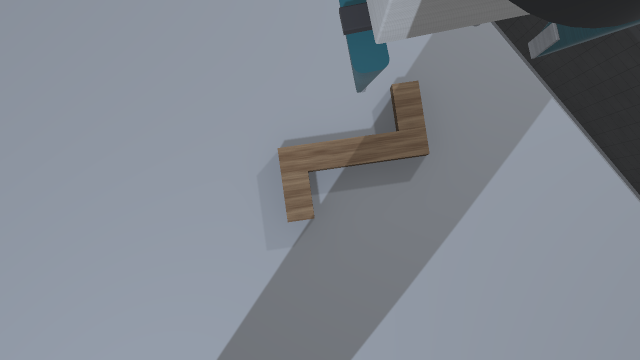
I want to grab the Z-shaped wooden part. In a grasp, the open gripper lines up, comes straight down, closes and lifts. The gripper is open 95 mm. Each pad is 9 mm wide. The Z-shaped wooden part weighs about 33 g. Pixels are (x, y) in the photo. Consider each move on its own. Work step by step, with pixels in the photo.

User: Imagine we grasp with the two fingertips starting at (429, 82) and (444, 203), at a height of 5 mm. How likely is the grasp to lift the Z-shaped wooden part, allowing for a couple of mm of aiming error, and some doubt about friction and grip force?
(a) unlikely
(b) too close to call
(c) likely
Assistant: Way in: clear.
Between the pads: nothing. They close 4 mm to the side of it.
Answer: a

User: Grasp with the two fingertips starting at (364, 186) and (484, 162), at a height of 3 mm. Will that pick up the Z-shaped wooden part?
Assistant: Way in: clear.
Between the pads: nothing. They close 9 mm to the side of it.
Answer: No.

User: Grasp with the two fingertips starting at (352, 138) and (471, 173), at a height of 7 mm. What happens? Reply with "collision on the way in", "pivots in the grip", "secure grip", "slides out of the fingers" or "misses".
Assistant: Way in: a finger hits the Z-shaped wooden part at (349, 142).
Answer: collision on the way in

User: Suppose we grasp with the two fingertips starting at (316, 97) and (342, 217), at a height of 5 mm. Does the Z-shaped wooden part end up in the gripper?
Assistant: Way in: clear.
The fingers overlap it by 9 mm from their tips.
Width at the pads: 20 mm
Once gripped, the pads press on it head-on.
Weight: about 33 g
Center of mass: (353, 151), 18 mm horizontally from the middle of where it's gripped
The pads can hold that.
Answer: Yes.

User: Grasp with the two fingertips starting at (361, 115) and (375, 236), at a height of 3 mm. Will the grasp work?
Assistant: Way in: clear.
The fingers overlap it by 11 mm from their tips.
Width at the pads: 20 mm
Once gripped, the pads press on it about 5° from head-on.
Weight: about 33 g
Center of mass: (353, 151), 10 mm horizontally from the middle of where it's gripped
The pads can hold that.
Answer: Yes.

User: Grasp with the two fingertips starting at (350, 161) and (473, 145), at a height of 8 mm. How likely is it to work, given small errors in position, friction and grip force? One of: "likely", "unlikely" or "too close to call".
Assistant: Way in: a finger hits the Z-shaped wooden part at (350, 164).
Answer: unlikely
